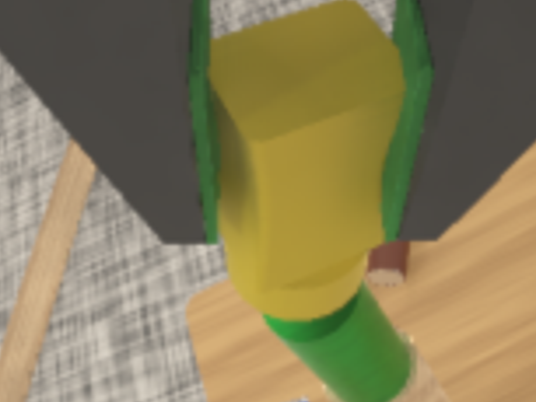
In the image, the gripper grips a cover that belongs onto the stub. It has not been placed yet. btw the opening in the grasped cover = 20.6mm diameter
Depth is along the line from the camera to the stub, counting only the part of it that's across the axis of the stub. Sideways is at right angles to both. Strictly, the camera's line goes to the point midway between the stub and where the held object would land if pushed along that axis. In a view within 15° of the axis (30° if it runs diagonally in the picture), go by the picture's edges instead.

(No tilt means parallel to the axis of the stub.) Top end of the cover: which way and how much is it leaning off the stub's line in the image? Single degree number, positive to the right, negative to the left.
19°
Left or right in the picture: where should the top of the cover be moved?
Left
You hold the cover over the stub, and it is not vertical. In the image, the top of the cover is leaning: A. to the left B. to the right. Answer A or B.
B
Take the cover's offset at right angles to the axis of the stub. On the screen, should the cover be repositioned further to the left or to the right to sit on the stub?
It should be repositioned further to the left.
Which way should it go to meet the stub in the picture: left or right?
Left
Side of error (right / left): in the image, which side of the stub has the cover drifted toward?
Right
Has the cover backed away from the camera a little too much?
No
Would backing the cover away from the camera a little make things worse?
No
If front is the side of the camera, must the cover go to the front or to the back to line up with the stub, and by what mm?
To the back, 1 mm.
